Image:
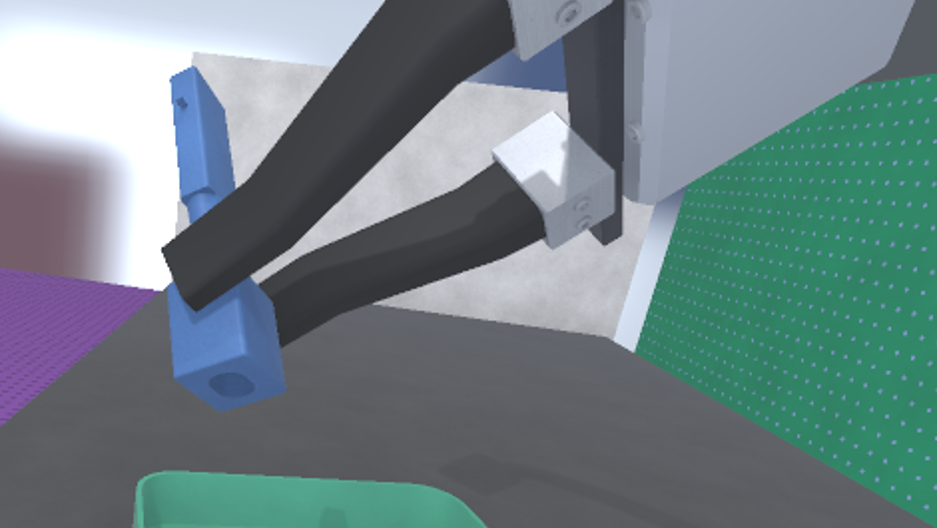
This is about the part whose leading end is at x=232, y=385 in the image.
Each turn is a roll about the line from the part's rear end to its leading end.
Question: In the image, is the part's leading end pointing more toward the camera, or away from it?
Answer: Toward
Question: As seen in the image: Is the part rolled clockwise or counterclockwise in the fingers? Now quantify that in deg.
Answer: 0 degrees
